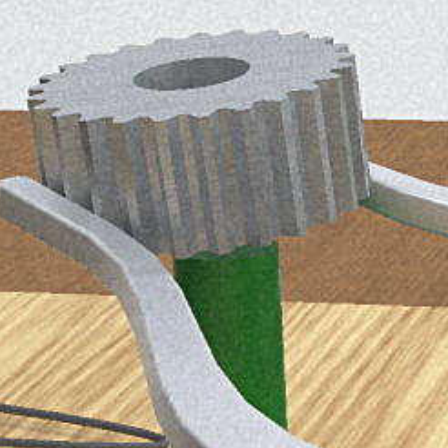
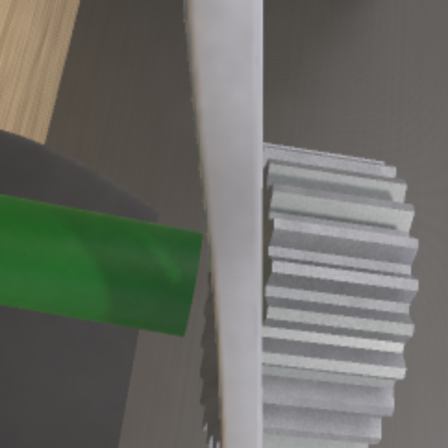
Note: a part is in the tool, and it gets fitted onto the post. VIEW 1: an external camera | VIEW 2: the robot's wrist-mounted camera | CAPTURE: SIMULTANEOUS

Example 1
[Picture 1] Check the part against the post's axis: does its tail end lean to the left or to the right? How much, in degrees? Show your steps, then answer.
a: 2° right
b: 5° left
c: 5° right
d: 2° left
Leading end at (211, 204)
10 mm back along its center line: (199, 126)
If it were straight, that would be at (206, 124)
The difference has a component of 7.5 px to the left
At about 8.27 px/mm, that's 7.5 / 8.27 = 0.9 mm
Its tail end leans asin(0.9 / 10) = 5° that way, so its leading end points to the right
Answer: b
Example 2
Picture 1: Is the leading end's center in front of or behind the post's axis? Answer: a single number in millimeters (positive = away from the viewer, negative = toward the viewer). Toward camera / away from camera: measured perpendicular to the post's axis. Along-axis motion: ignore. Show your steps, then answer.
Picture 1: leading end at (211, 204), post at (225, 246)
Picture 2: leading end at (232, 300), post at (192, 284)
Let g be the gap along the axis, d the offset away from picture 1's camera, and s the offset to the right in picture 1
s ≈ -1.4 mm
In picture 1 it looks 5.3 mm out along the axis: 0.97 g + 0.24 d = 5.3
In picture 2 it looks 1.0 mm across the axis (down is positive): 0.98 d - 0.22 s = 1.0
Solving: g = 5.3 mm, d = 0.7 mm
Answer: 0.7
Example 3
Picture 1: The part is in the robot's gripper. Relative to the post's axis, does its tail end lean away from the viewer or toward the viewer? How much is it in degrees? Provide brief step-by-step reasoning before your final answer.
Leading end at (211, 204)
10 mm back along its center line: (199, 126)
If it were straight, that would be at (206, 124)
The difference has a component of 1.2 px toward the viewer
At about 1.64 px/mm, that's 1.2 / 1.64 = 0.7 mm
Its tail end leans asin(0.7 / 10) = 4° that way, so its leading end points away from the viewer
Answer: 4° toward
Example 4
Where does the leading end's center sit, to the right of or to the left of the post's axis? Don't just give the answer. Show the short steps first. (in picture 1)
Leading end at (211, 204), post at (225, 246)
Gap along the axis ≈ 5.3 mm
Pushed straight on, it lands at (214, 245)
Its miss has a component of 11.1 px to the left
Scale that way ≈ 8.12 px/mm
Offset = 11.1 / 8.12 = 1.4 mm
Answer: Left
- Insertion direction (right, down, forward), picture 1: [0.01, 0.94, 0.35]
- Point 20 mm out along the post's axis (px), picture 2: (348, 313)
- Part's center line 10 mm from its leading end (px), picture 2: (308, 309)
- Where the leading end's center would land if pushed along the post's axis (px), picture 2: (190, 292)
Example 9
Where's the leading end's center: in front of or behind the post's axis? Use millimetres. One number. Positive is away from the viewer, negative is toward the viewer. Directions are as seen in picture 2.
1.2
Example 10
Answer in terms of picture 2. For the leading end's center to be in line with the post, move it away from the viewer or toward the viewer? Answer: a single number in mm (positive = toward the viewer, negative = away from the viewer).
1.2
